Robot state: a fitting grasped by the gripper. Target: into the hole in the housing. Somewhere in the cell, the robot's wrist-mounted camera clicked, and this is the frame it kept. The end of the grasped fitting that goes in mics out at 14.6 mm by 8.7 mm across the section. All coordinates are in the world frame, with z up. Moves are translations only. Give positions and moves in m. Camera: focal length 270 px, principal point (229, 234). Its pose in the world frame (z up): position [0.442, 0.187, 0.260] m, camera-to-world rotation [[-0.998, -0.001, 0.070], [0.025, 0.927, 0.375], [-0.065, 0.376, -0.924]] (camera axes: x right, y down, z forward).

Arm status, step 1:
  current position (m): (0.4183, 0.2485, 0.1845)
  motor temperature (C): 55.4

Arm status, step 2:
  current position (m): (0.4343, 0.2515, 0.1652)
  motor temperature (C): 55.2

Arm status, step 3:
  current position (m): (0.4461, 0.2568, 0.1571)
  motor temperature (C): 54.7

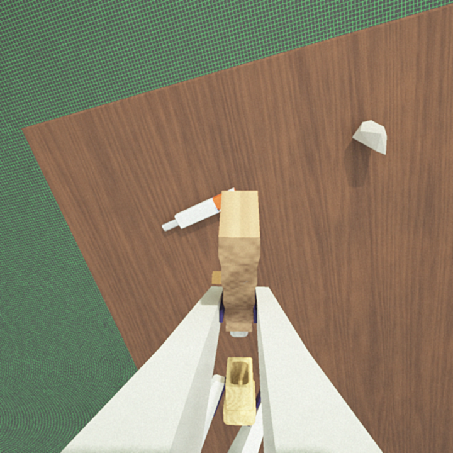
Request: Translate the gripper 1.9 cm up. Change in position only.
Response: (0.0000, 0.0000, 0.0190)
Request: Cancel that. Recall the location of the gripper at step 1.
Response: (0.4183, 0.2485, 0.1845)
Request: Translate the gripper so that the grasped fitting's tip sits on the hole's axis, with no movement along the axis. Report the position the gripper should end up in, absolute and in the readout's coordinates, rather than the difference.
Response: (0.4459, 0.2565, 0.1615)
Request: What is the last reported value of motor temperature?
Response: 54.7 C
